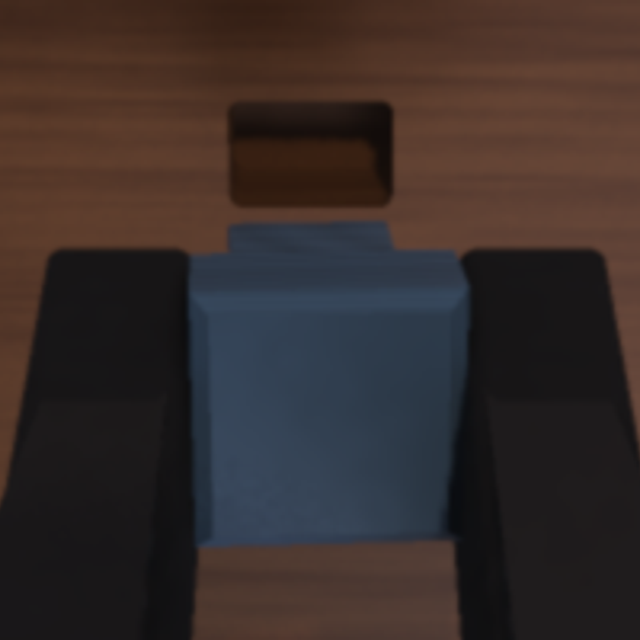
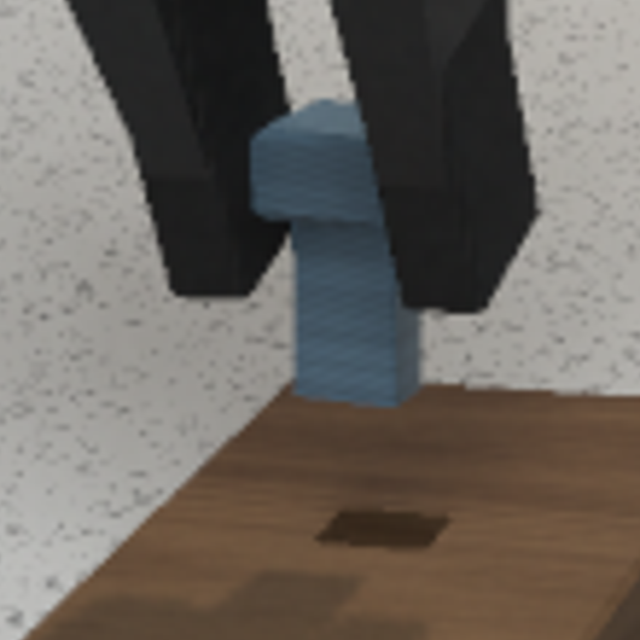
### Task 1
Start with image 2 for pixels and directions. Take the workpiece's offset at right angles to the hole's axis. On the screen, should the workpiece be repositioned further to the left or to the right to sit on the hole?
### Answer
It should be repositioned further to the right.
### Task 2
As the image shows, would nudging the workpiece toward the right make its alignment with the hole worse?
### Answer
No
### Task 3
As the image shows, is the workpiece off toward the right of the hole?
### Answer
No
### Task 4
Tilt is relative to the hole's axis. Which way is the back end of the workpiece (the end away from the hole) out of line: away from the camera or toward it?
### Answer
Away from the camera
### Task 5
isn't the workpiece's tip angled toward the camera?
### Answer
yes
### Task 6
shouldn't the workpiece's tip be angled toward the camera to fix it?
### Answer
no
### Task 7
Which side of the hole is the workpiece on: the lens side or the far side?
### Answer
the lens side
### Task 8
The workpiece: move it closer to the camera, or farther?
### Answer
Farther
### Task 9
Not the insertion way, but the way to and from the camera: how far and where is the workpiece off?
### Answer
2 mm too close to the camera
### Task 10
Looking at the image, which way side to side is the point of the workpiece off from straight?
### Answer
Left
